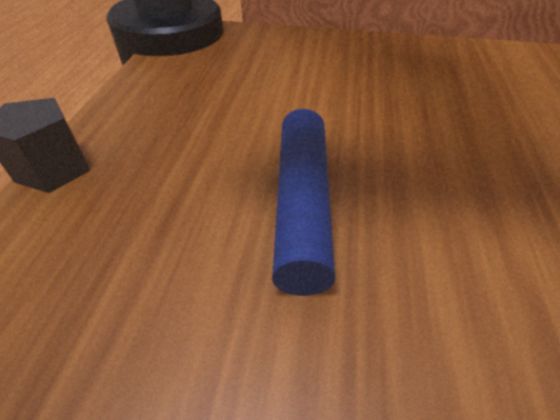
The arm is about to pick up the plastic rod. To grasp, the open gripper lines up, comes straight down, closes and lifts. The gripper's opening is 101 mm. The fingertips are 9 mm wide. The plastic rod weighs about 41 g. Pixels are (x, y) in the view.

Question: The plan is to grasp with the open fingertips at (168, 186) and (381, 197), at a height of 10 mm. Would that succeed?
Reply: Yes
